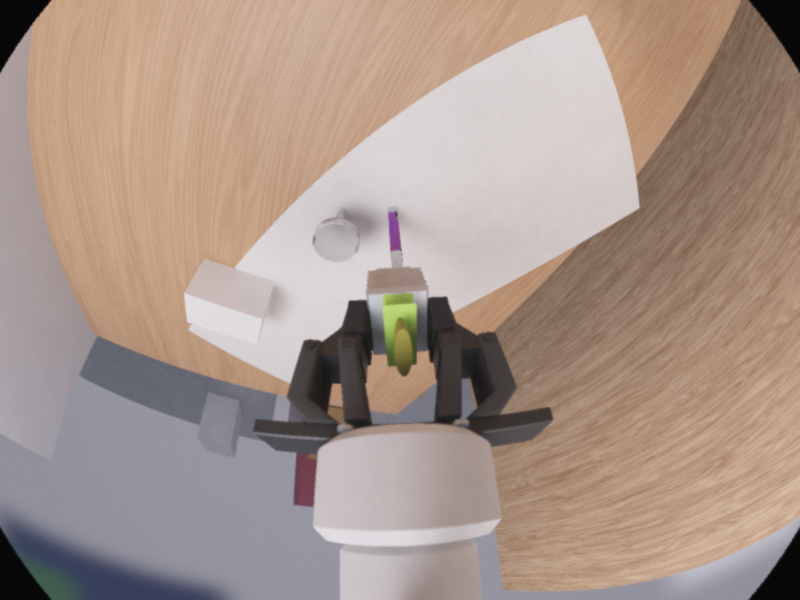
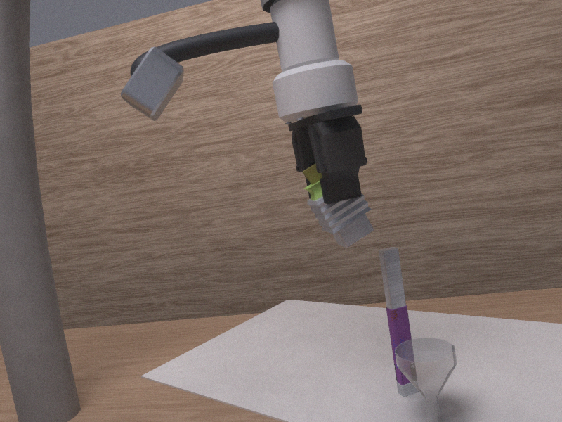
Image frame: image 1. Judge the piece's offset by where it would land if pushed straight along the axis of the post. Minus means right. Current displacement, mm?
3.2 mm
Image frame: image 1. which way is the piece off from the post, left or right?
left
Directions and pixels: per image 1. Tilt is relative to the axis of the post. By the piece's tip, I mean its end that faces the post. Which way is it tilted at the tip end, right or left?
left
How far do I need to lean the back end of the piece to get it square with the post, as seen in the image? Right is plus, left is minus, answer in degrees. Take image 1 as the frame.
-2°
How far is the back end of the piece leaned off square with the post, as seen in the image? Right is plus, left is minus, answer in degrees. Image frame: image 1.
2°
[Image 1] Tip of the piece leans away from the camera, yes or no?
Yes
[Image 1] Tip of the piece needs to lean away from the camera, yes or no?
No
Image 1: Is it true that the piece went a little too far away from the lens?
No
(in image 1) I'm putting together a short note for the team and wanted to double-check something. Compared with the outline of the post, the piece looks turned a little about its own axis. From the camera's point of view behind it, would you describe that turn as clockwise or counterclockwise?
Clockwise
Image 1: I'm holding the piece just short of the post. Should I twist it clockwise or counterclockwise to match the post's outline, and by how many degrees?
Counterclockwise, 4 degrees.
